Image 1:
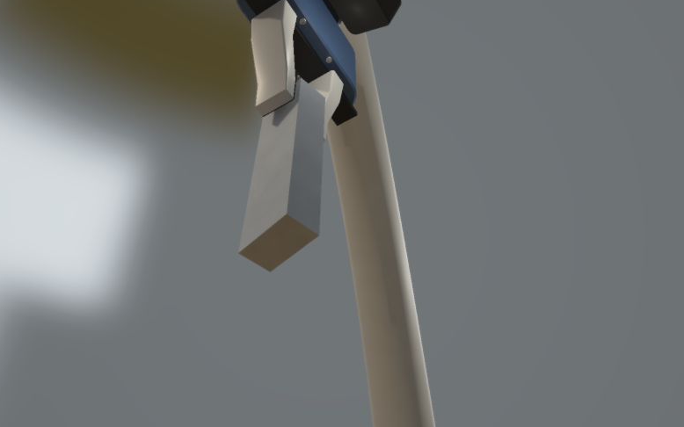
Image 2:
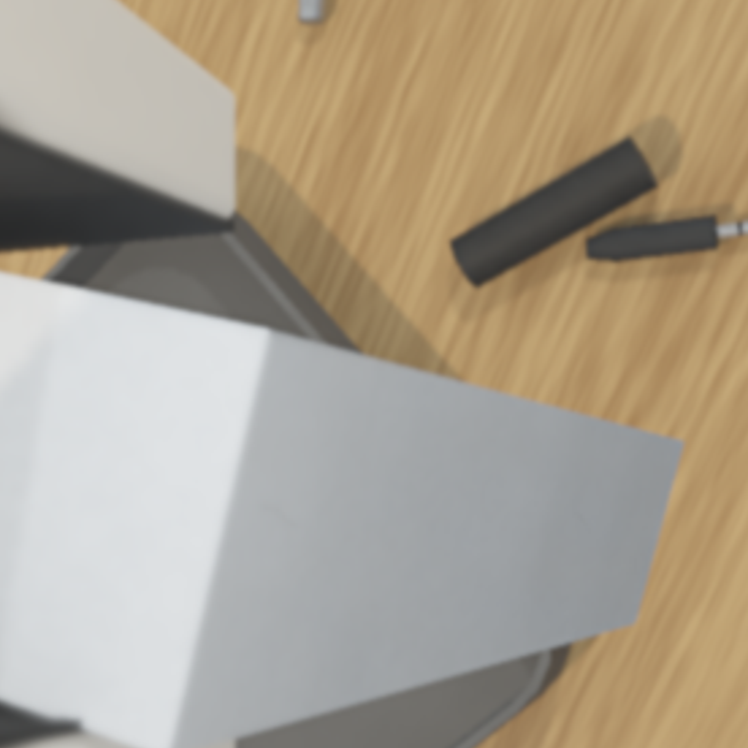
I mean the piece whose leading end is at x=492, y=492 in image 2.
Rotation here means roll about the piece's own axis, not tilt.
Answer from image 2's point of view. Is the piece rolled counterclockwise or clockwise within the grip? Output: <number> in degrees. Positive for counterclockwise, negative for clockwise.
-14
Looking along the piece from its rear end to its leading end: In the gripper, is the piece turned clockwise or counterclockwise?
clockwise
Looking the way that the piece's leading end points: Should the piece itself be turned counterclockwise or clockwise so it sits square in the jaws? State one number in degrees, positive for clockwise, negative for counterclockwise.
-14
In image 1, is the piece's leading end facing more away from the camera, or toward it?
toward
